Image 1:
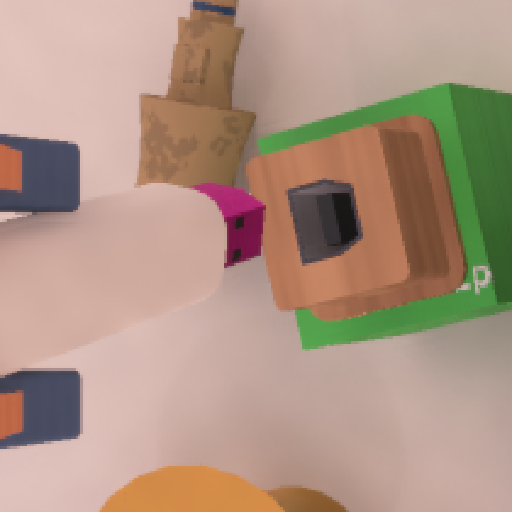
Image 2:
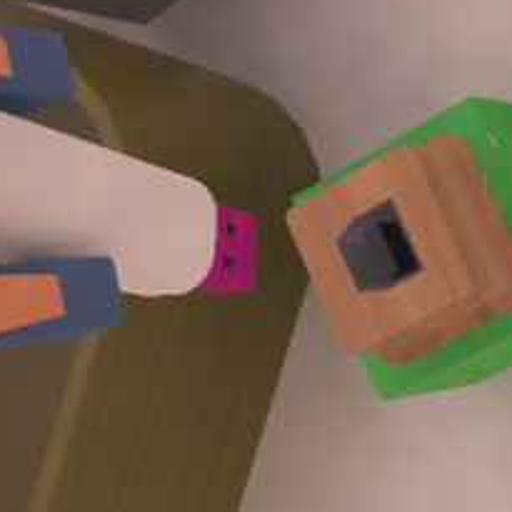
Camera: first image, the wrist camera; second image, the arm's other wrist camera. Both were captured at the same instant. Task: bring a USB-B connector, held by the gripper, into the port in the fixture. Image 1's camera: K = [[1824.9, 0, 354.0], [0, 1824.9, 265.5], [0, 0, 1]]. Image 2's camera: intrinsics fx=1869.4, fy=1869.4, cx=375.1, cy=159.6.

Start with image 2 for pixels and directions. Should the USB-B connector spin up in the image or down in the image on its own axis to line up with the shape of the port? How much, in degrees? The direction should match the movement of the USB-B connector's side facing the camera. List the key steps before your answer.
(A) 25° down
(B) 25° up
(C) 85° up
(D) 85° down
Across its tip, its midline runs from (224, 292) to (228, 218)
Matched to the port, that would run from (238, 288) to (215, 222)
So it's rolled about 25° down in the image
Final answer: B

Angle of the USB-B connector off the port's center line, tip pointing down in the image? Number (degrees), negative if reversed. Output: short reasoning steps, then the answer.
Tip at (226, 254)
30 mm back along its center line: (63, 207)
If it were straight, that would be at (65, 256)
The difference has a component of 49.6 px up in the image
At about 10.78 px/mm, that's 49.6 / 10.78 = 4.6 mm
Its tail end leans asin(4.6 / 30) = 9° that way, so its tip points down in the image
Final answer: 9

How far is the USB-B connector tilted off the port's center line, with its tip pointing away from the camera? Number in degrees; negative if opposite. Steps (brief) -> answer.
If it were straight, the USB-B connector would be seen about 30° from end-on
It's seen about 32° from end-on
Its tail end leans 32 - 30 = 2° away from the camera, so its tip points towards the camera
Final answer: -2

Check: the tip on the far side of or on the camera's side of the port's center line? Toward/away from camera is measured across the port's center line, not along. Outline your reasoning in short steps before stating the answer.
Image 2: tip at (226, 254), port at (377, 250)
Image 1: tip at (234, 223), port at (325, 219)
Let g be the gap along the axis, d the offset away from image 2's camera, and s the offset downward in image 2
s ≈ 0.4 mm
In image 2 it looks 16.2 mm out along the axis: 0.43 g + 0.9 d = 16.2
In image 1 it looks 9.9 mm out along the axis: 0.44 g - 0.88 d - 0.19 s = 9.9
Solving: g = 30.0 mm, d = 3.7 mm
Final answer: far side

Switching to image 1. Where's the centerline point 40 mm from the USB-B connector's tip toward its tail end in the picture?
(14, 293)

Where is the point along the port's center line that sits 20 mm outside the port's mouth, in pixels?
(249, 219)

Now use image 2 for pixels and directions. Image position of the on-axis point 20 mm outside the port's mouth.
(300, 250)

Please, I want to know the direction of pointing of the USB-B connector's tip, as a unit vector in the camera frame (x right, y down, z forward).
[0.44, 0.19, 0.88]

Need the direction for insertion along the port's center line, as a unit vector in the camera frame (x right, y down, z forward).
[0.43, 0.04, 0.90]

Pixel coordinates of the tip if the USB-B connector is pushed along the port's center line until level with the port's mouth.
(349, 253)

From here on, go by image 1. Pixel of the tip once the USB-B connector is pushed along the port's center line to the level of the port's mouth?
(352, 222)
